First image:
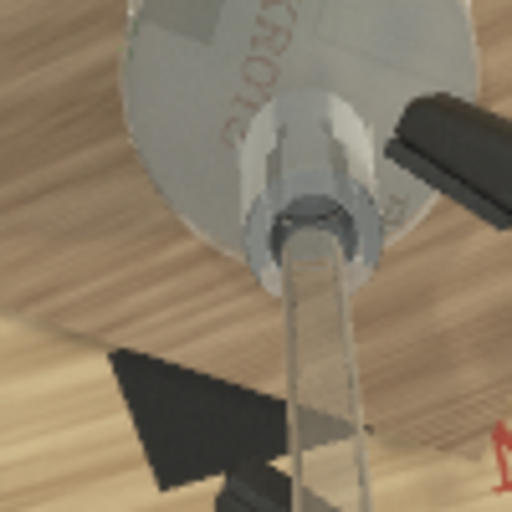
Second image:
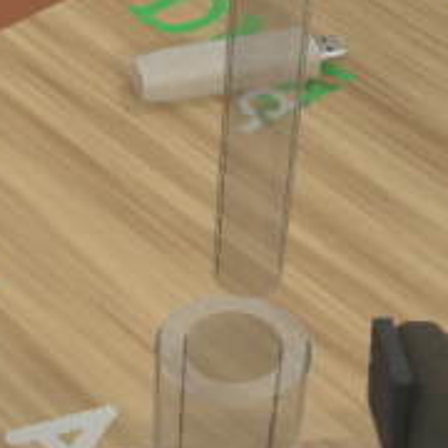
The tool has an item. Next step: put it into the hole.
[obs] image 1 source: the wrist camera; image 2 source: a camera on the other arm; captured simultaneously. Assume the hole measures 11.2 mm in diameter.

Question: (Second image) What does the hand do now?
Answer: It's lined up and straight, so slide it straight in.
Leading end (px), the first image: (312, 260)
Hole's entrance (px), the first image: (313, 240)
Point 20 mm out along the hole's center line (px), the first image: (319, 303)
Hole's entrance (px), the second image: (233, 346)
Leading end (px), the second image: (247, 273)
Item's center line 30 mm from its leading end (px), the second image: (267, 40)
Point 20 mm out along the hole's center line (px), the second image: (244, 211)
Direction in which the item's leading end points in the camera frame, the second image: [0.00, 0.68, 0.73]
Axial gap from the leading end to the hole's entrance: 10.4 mm
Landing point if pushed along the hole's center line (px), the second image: (242, 340)
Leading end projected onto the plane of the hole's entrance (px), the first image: (309, 229)
